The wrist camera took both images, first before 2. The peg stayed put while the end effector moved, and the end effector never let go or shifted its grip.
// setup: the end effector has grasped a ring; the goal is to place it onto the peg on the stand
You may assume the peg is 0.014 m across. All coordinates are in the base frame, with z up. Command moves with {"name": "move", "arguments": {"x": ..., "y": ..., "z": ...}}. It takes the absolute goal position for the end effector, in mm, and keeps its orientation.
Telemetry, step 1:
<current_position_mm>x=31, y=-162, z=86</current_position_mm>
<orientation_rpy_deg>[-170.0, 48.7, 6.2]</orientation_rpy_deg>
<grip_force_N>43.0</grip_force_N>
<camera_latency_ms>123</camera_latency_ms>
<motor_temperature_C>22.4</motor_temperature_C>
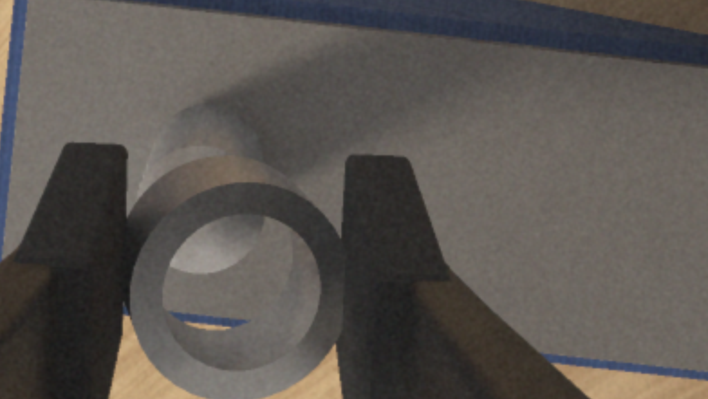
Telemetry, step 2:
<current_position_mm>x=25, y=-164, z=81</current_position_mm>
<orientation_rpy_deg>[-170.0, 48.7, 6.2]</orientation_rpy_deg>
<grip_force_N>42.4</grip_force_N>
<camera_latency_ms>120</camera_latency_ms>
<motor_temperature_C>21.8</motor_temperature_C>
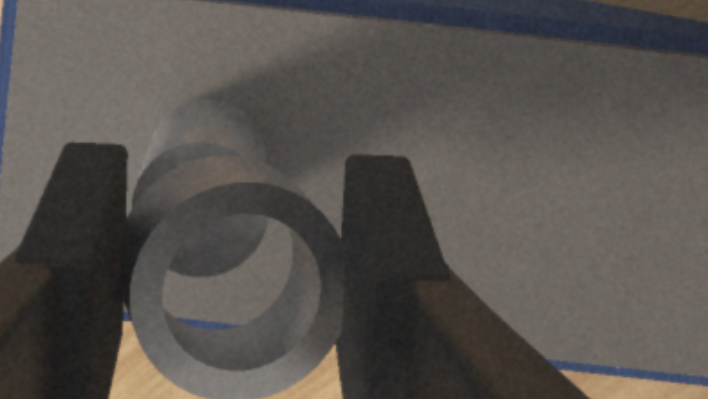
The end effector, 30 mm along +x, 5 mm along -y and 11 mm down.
{"name": "move", "arguments": {"x": 55, "y": -169, "z": 70}}
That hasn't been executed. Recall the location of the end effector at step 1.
x=31, y=-162, z=86
